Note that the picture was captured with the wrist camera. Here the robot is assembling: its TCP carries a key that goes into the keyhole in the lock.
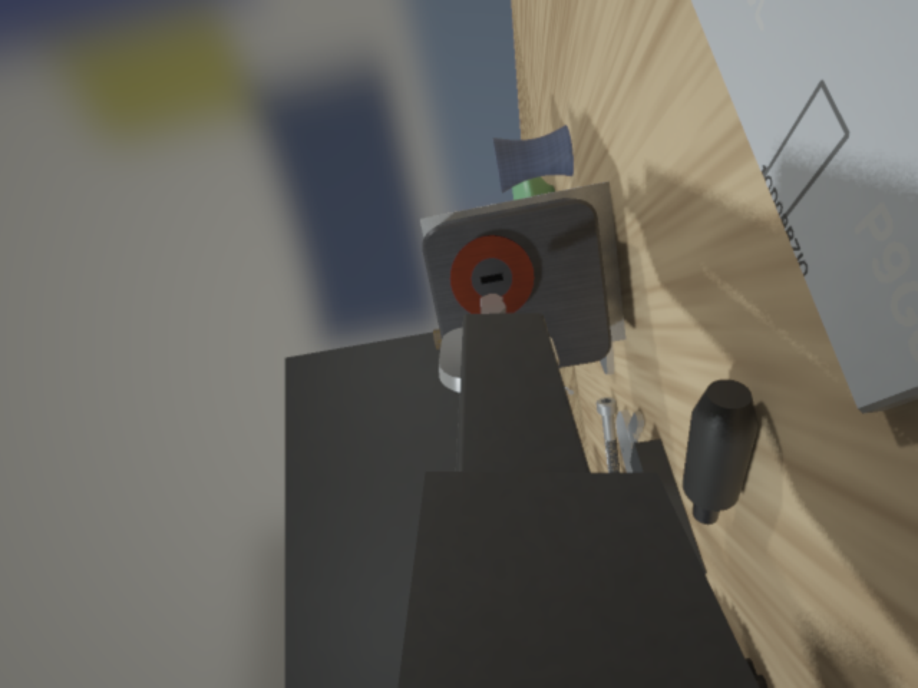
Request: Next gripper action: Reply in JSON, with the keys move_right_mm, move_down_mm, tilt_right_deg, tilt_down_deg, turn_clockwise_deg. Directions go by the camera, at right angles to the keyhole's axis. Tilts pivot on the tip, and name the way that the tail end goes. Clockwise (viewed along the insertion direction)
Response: {"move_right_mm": -0.3, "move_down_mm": -3.2, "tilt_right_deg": -2, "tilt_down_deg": -10, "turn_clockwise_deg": -11}
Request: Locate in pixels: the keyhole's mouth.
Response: (491, 278)
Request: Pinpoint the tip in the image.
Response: (492, 297)
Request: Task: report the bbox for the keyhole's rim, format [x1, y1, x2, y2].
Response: [479, 272, 503, 284]
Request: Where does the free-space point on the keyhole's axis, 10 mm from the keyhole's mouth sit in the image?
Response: (491, 284)
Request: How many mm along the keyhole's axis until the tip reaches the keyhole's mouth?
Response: Hard to tell when looking along the axis: probably 8 to 25 mm. A look from the side would help.
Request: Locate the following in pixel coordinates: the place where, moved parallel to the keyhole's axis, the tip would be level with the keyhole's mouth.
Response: (492, 288)
